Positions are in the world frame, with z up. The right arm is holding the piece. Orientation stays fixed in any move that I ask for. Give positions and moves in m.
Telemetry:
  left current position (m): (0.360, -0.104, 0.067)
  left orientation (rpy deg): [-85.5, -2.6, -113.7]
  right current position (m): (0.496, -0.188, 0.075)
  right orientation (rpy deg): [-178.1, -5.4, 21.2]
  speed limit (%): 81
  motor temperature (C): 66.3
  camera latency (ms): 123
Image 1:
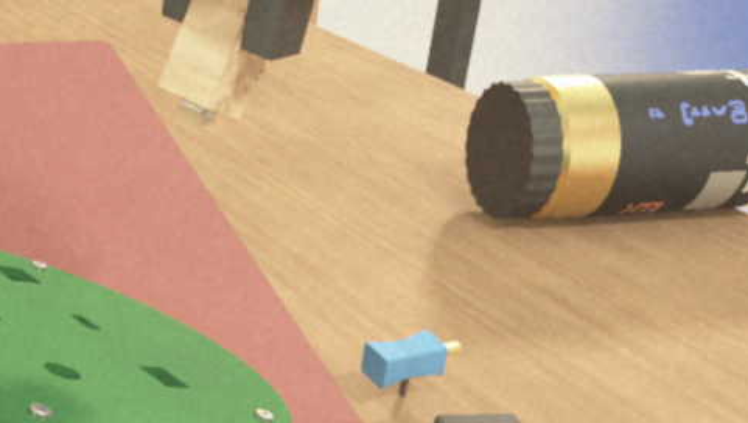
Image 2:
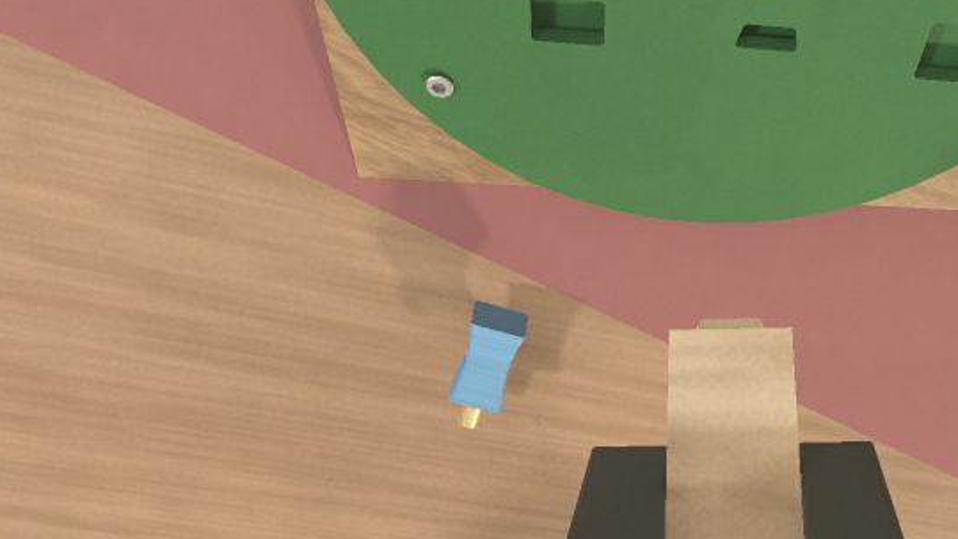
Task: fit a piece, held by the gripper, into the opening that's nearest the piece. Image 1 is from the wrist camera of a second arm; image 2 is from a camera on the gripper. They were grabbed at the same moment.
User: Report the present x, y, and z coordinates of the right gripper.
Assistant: (0.496, -0.188, 0.075)
